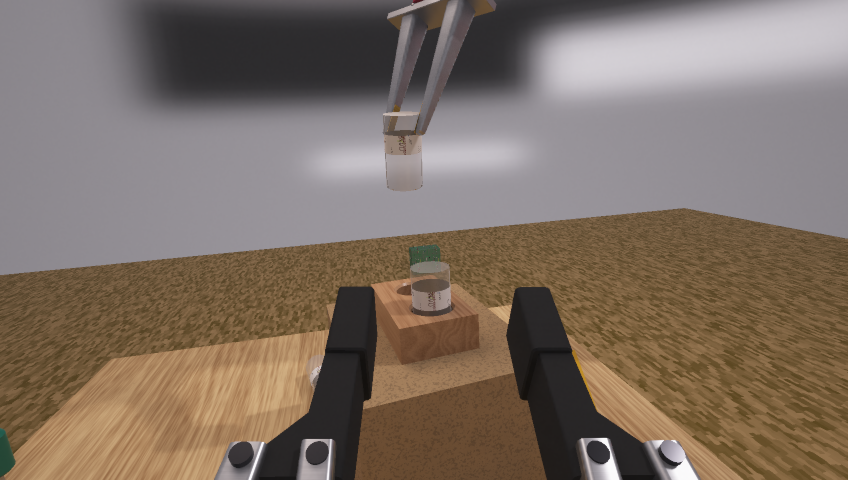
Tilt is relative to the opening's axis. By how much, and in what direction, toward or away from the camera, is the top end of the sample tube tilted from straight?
9° toward the camera
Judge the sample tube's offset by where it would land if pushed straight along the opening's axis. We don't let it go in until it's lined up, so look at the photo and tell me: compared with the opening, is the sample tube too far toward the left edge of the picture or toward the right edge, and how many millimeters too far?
Toward the left edge, 2.7 mm
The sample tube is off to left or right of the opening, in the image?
Left
